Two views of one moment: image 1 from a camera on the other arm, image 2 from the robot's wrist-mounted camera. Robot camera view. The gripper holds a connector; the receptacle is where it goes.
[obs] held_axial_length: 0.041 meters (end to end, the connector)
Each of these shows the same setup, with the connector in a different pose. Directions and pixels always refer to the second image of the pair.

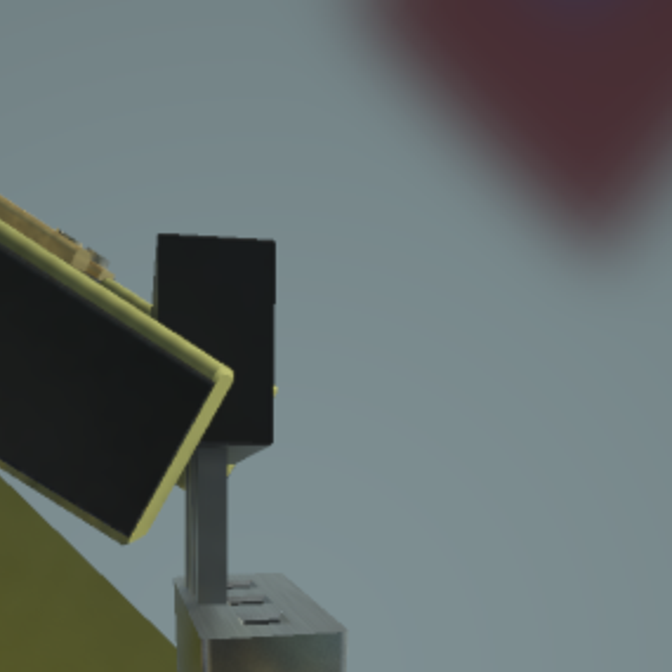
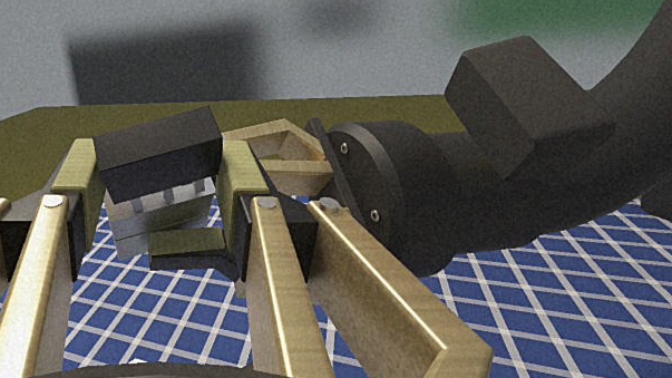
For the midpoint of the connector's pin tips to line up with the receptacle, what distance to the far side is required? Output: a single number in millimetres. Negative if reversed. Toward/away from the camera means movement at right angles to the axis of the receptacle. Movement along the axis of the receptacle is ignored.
+5.6

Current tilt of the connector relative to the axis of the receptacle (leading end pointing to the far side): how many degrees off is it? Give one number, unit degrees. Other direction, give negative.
0

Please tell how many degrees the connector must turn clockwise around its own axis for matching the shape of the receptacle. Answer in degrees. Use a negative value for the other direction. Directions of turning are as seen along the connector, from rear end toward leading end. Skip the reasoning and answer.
-2

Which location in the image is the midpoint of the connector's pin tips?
(168, 197)

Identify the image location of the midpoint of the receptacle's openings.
(157, 185)

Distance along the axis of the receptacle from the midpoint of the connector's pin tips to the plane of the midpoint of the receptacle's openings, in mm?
1.7 mm

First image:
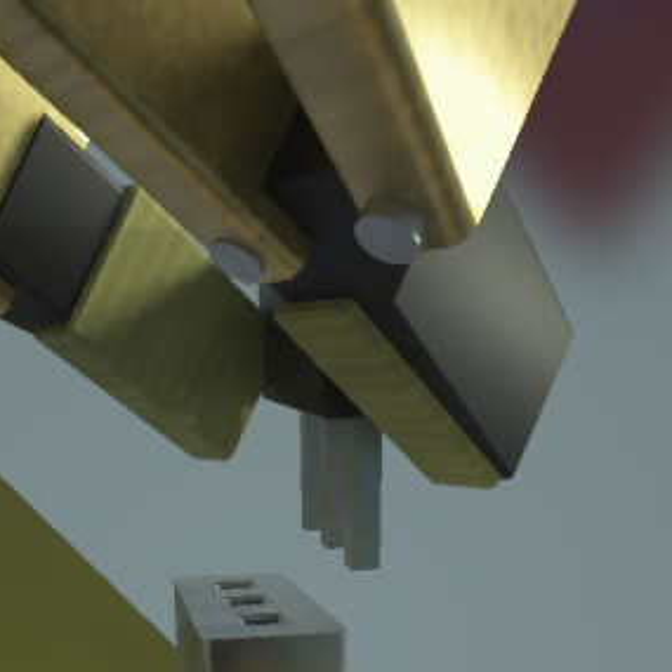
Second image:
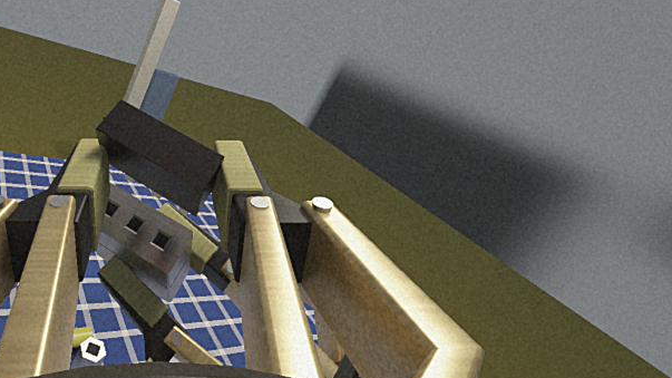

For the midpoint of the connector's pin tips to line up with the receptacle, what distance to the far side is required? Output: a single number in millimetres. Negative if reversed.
-7.1

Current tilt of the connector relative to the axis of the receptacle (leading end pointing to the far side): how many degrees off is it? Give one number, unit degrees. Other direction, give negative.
+5

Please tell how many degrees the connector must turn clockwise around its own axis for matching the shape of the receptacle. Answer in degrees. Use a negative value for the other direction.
0

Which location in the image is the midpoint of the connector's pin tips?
(157, 193)

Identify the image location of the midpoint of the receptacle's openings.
(134, 223)

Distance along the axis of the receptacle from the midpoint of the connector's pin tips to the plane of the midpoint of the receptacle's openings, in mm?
7.9 mm

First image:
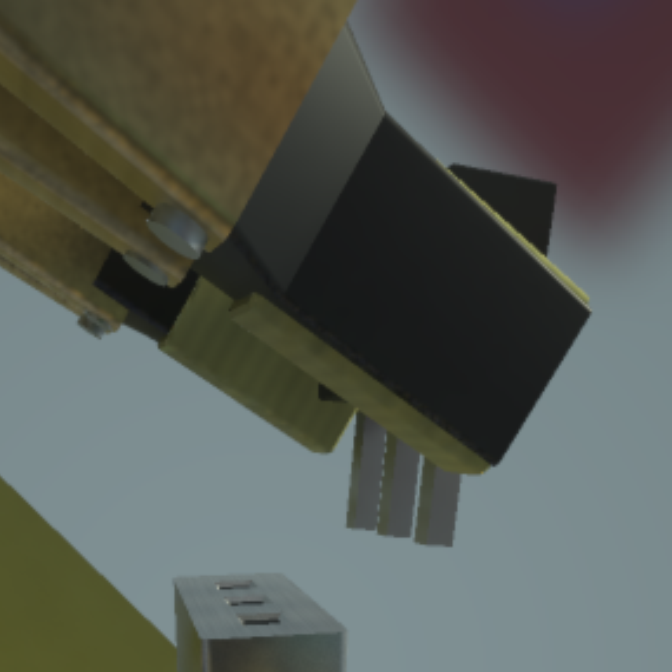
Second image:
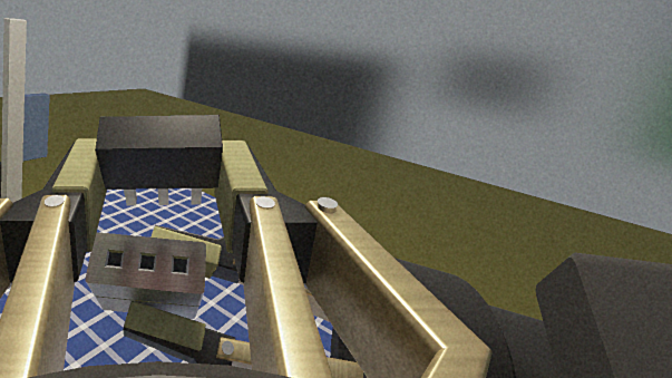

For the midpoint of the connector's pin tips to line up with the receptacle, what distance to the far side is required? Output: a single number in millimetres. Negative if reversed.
-19.3

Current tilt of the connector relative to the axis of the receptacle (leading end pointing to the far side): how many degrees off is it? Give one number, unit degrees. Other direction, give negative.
-5

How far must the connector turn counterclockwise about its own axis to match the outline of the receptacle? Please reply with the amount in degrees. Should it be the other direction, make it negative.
-5

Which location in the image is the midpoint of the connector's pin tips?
(163, 200)

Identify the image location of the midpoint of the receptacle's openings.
(147, 261)

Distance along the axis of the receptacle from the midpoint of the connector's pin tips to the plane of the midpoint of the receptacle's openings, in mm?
9.0 mm

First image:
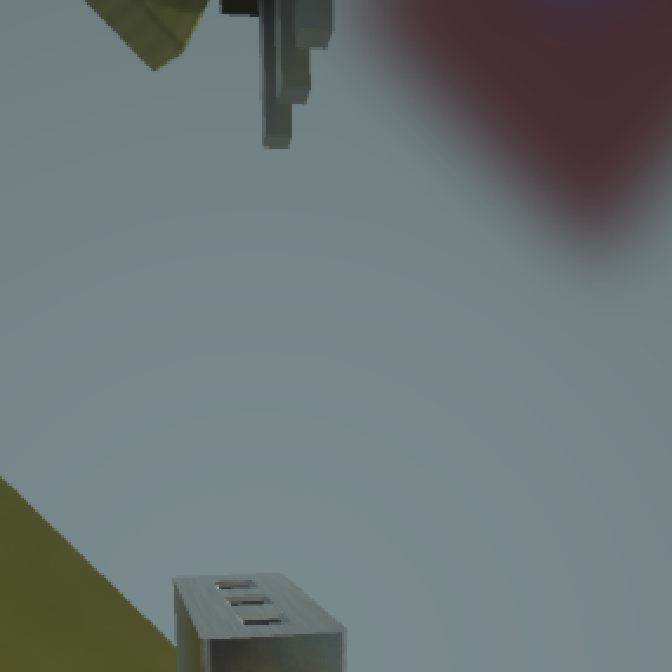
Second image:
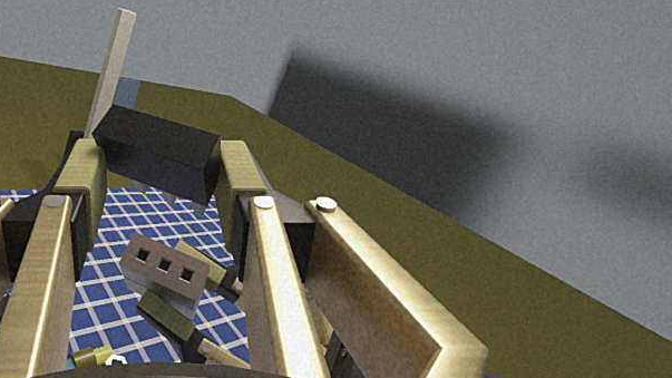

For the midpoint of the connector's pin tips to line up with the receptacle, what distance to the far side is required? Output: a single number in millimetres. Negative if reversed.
-5.6

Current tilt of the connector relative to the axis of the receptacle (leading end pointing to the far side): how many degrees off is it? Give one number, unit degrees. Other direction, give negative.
-4

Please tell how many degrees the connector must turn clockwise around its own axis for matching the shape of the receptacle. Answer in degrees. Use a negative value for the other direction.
-2

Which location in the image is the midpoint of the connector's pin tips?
(170, 199)

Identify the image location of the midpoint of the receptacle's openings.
(164, 264)

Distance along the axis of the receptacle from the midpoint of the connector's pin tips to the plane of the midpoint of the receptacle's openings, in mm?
62.6 mm

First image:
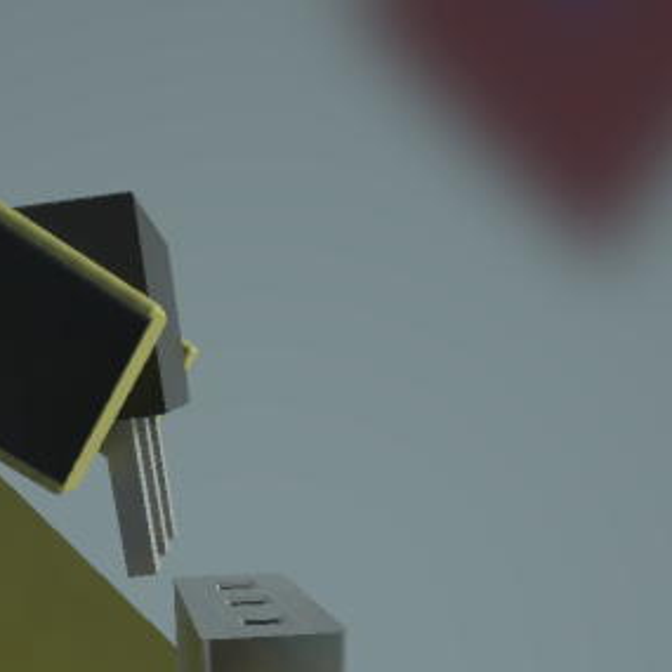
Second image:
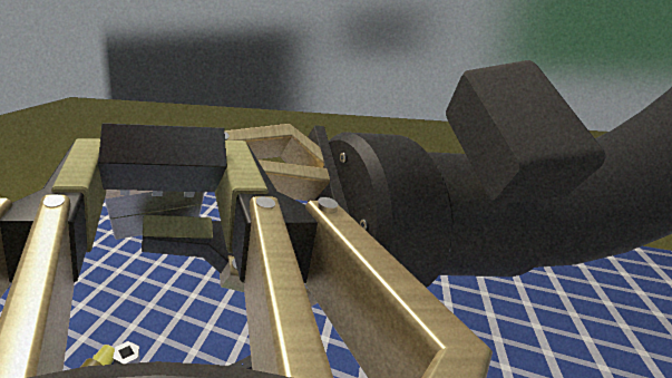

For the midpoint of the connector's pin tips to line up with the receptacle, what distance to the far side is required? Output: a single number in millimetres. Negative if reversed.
+12.9

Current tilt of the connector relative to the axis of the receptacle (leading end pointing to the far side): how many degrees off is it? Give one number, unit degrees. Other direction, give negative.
+6

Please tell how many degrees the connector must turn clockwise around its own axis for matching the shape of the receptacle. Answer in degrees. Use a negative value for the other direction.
-10

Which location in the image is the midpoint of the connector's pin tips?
(157, 191)

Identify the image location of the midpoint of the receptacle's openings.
(153, 170)

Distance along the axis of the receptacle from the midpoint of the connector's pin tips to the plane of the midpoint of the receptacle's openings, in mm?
7.2 mm

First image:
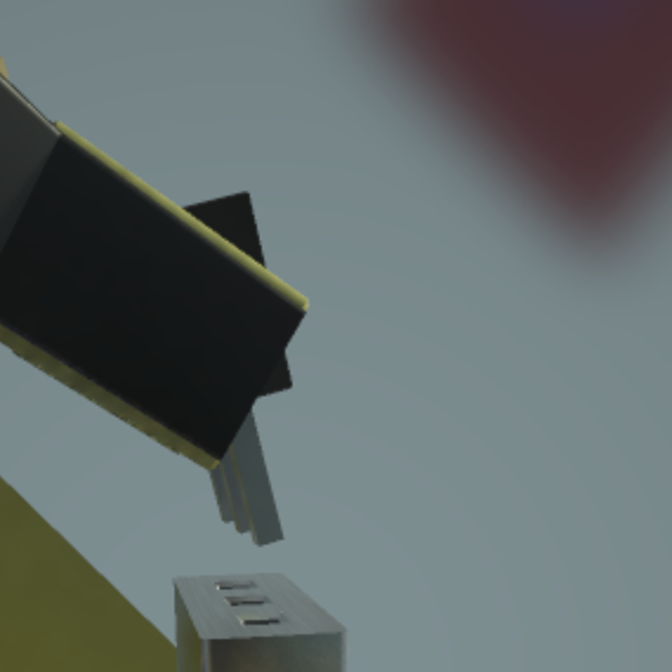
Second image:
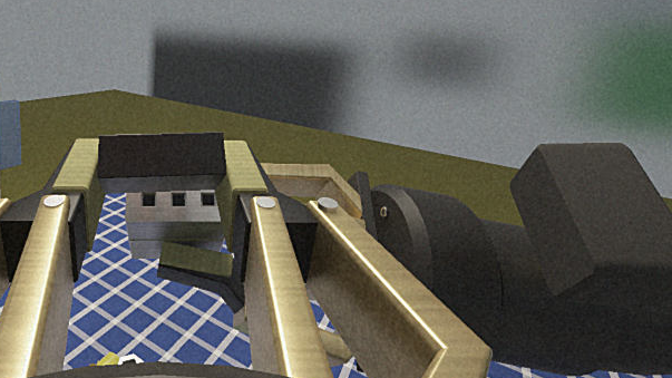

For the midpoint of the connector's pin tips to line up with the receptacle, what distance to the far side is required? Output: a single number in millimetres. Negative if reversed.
-1.3

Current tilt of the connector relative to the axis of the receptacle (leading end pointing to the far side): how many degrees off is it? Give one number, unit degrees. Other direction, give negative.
+14

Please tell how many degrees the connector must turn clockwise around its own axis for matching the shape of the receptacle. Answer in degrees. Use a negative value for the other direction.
+3

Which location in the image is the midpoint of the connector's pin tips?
(158, 185)

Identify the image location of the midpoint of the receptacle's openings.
(178, 199)

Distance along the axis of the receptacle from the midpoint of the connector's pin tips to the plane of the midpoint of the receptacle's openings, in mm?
9.2 mm
